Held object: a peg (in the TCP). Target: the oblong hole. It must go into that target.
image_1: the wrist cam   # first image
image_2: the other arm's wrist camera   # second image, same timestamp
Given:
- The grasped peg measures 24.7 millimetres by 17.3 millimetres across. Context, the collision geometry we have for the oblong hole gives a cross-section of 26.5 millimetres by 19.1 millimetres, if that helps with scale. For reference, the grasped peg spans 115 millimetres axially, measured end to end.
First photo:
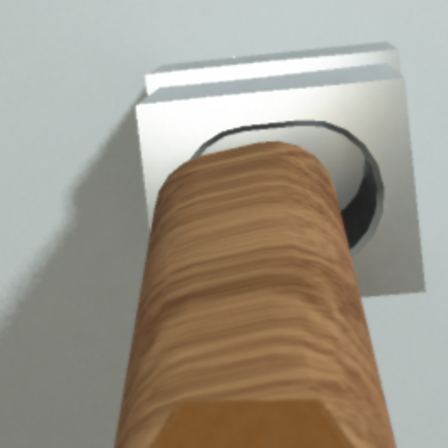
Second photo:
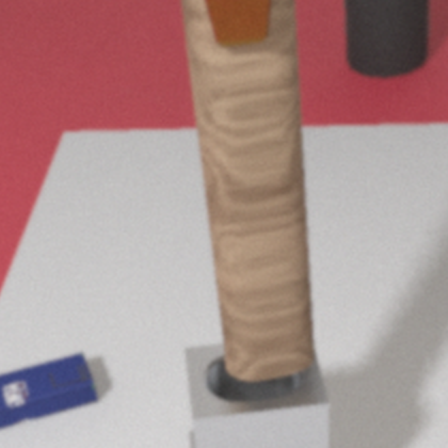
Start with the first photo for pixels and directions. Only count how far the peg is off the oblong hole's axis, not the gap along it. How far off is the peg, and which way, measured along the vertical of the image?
0.9 mm toward the bottom
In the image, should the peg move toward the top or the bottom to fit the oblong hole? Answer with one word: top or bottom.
top
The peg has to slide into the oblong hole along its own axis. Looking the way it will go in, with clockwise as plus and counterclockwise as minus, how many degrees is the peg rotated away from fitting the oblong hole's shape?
-7°
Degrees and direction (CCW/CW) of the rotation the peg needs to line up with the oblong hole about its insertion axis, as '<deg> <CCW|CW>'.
7 CW
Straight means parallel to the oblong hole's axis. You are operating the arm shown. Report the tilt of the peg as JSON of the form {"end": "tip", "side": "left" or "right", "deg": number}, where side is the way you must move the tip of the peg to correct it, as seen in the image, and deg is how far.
{"end": "tip", "side": "right", "deg": 2}
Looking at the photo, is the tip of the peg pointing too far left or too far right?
It's pointing too far left.
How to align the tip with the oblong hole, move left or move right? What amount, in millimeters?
4.7 mm right
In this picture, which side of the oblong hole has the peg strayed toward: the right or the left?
It has strayed toward the left.
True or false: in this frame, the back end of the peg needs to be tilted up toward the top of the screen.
True
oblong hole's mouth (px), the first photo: (280, 198)
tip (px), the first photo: (245, 209)
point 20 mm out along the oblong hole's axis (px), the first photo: (279, 222)
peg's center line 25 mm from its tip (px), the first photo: (247, 274)
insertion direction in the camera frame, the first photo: [0.09, -0.08, 0.99]
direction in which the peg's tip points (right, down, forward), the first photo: [0.05, -0.23, 0.97]
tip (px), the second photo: (270, 360)
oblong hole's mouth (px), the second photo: (254, 374)
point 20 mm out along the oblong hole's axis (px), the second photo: (250, 318)
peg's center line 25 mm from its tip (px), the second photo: (263, 279)
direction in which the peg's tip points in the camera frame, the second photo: [0.11, 0.80, 0.60]
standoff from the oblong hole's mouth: 4.3 mm
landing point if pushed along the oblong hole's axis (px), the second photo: (270, 371)
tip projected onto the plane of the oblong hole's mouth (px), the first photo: (246, 204)
